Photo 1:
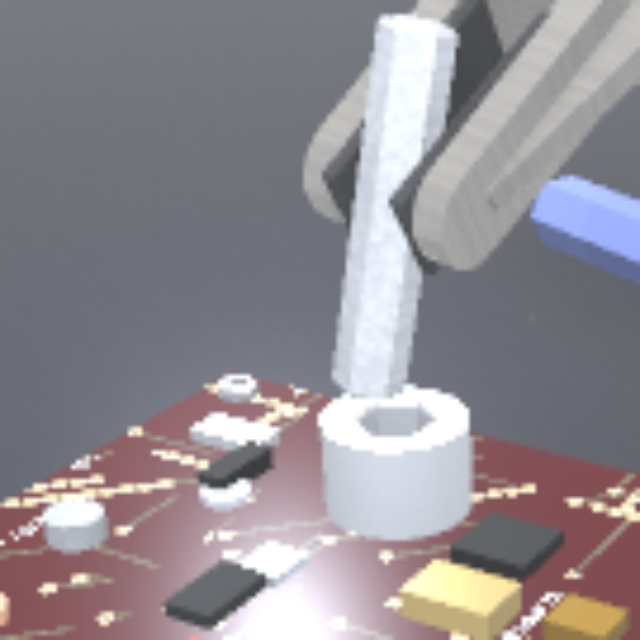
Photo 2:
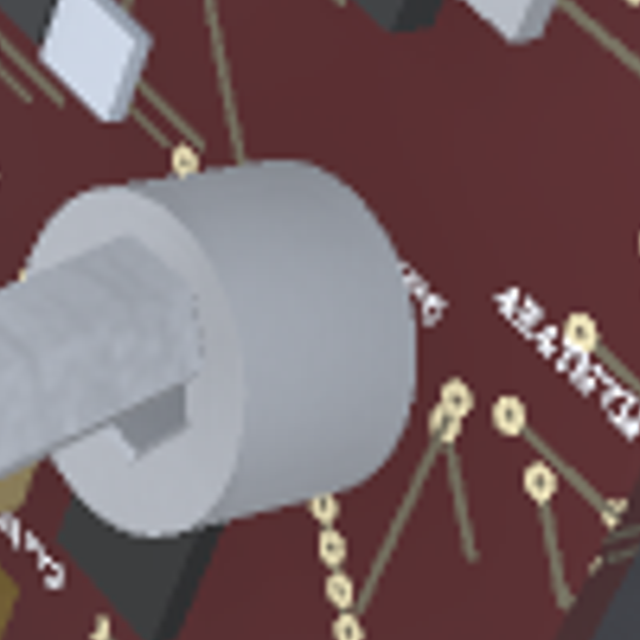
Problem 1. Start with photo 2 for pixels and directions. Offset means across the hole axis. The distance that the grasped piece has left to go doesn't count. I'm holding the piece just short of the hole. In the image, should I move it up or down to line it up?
down
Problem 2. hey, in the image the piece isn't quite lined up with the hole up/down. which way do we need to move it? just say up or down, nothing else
down
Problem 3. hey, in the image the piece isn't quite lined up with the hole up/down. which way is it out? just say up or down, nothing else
up
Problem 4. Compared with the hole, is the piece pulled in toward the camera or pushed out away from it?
Pulled in
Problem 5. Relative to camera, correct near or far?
Far
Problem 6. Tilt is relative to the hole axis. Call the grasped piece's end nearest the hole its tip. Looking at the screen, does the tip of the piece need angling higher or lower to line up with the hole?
Lower
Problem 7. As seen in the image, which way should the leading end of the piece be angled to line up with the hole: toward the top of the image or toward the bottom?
bottom
